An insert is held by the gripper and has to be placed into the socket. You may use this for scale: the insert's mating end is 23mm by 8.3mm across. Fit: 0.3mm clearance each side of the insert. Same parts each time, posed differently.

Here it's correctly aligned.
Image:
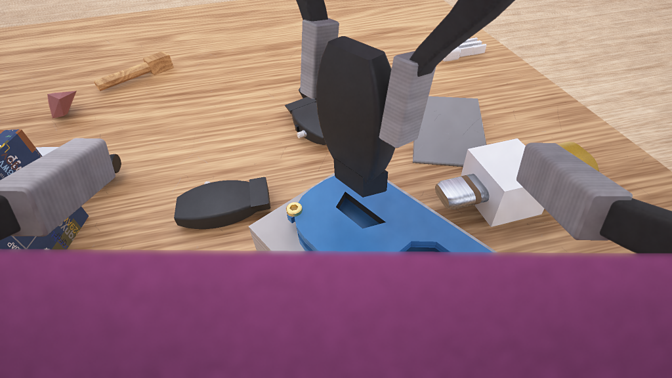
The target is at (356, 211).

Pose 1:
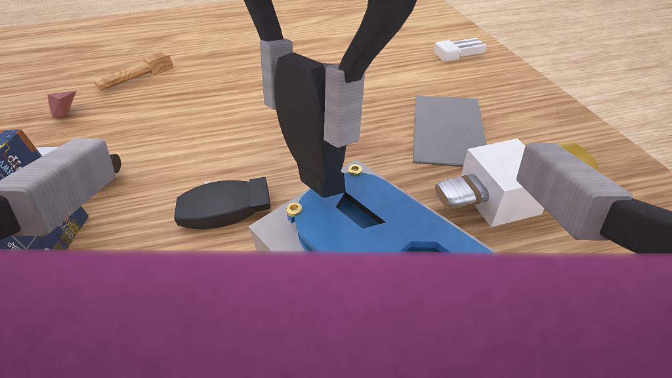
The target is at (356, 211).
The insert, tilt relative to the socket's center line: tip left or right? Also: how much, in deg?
3° right

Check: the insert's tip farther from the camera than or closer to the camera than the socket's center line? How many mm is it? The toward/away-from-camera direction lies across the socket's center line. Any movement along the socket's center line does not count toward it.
8.3 mm farther

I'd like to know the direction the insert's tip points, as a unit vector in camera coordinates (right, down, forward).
[0.10, 0.76, 0.64]

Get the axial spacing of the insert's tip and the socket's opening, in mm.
8.4

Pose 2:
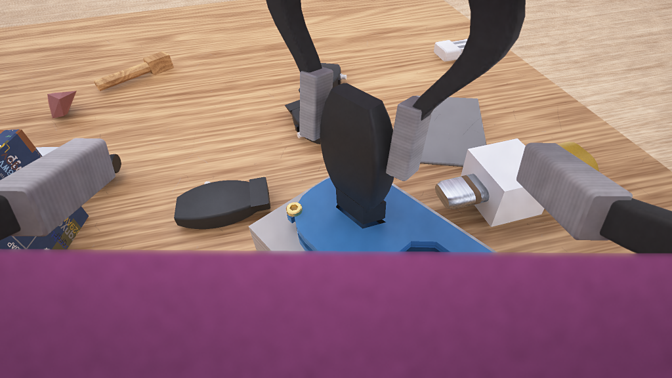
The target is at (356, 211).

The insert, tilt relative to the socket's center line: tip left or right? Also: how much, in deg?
0°

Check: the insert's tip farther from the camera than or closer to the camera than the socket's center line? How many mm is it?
0.0 mm

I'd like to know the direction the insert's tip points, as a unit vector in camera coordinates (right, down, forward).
[0.05, 0.72, 0.69]

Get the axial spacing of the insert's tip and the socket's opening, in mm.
1.5

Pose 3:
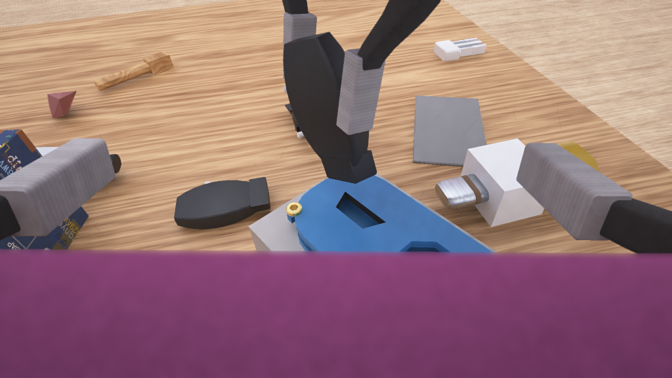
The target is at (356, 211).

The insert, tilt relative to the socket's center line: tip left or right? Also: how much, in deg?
14° right

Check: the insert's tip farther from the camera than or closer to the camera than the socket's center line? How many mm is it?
4.4 mm farther

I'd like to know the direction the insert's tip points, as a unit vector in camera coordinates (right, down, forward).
[0.28, 0.85, 0.45]

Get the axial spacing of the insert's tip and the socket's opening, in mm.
16.1

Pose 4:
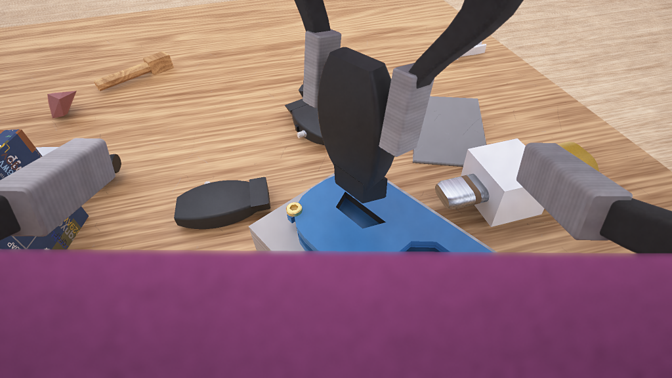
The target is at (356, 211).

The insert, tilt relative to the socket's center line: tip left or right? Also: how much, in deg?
0°

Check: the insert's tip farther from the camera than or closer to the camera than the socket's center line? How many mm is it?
0.2 mm farther

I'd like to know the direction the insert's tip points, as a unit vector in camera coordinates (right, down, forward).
[0.04, 0.72, 0.69]

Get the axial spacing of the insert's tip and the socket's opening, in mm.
13.3

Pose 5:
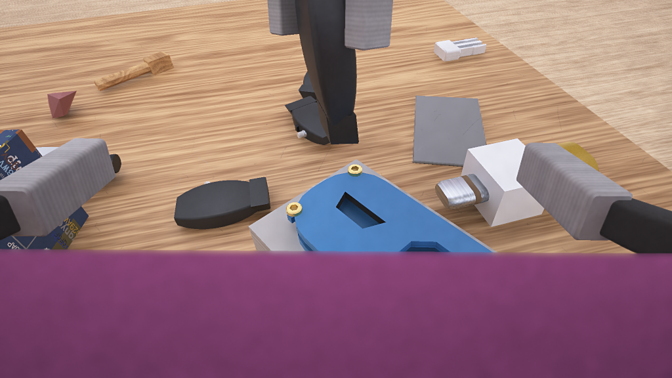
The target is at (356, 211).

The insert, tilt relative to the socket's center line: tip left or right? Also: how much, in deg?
5° right

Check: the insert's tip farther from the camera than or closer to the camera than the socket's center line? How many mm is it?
0.7 mm farther

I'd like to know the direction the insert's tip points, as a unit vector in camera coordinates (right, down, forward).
[0.13, 0.80, 0.58]

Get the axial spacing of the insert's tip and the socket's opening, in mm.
39.6

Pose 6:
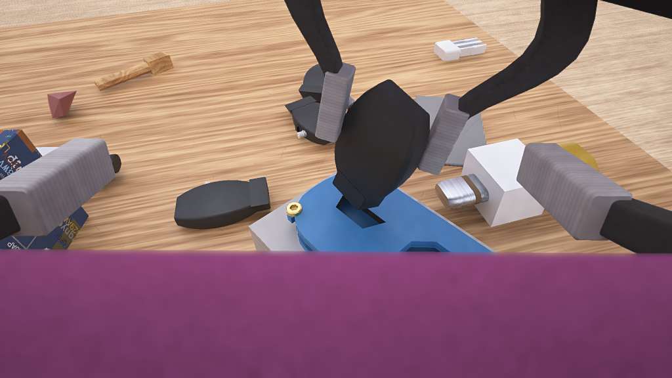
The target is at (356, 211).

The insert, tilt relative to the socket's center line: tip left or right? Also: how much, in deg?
18° left

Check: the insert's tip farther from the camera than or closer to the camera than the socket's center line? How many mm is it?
5.0 mm farther

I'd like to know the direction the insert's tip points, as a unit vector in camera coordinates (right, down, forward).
[-0.25, 0.53, 0.81]

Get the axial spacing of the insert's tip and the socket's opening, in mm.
6.3

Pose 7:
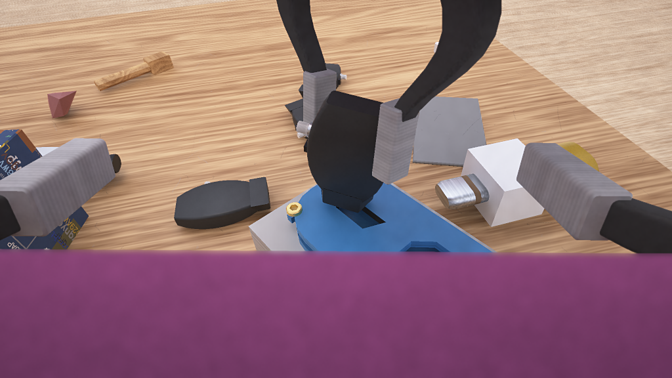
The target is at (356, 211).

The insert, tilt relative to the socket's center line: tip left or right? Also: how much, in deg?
6° left

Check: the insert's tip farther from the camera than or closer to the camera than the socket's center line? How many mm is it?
4.8 mm farther

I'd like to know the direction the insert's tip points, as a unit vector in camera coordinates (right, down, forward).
[-0.05, 0.60, 0.80]

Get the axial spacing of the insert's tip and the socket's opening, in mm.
2.1
